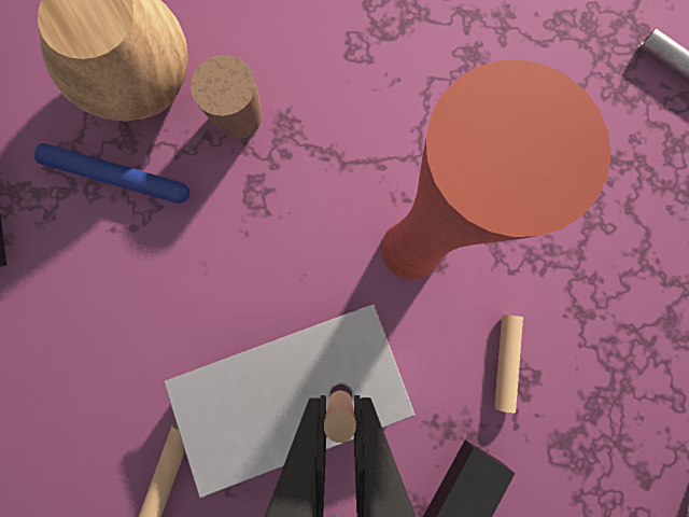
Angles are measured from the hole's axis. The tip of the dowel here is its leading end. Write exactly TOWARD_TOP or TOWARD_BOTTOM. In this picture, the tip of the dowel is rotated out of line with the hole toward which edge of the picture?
TOWARD_BOTTOM
